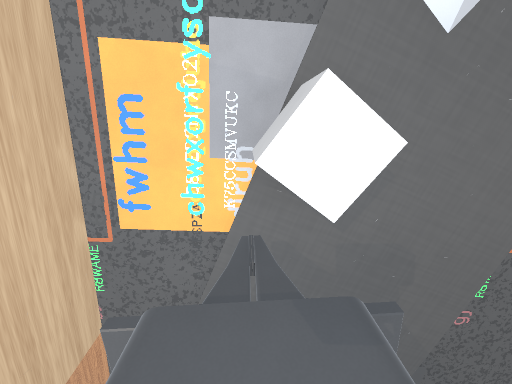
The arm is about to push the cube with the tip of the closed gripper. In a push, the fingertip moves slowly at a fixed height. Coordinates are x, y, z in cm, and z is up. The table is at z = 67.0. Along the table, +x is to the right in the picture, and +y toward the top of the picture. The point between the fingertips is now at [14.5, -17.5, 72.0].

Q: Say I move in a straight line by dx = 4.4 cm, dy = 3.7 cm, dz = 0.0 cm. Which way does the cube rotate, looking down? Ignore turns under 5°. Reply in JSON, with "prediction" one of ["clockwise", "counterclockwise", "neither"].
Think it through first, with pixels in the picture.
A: The push goes from [251, 240] to [324, 183].
In the picture, it goes mostly right.
The center of mass is at [316, 147]. Projected to the push's height, it's at [326, 150].
The push's line passes below the center of mass.
Pushing right, below the center of mass, turns it counterclockwise.
Answer: {"prediction": "counterclockwise"}

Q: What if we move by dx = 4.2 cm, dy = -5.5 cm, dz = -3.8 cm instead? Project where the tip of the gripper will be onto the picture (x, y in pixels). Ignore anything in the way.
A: [300, 276]

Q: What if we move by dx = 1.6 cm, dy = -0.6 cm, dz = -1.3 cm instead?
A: [273, 238]

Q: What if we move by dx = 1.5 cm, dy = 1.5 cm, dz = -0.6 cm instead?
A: [275, 214]
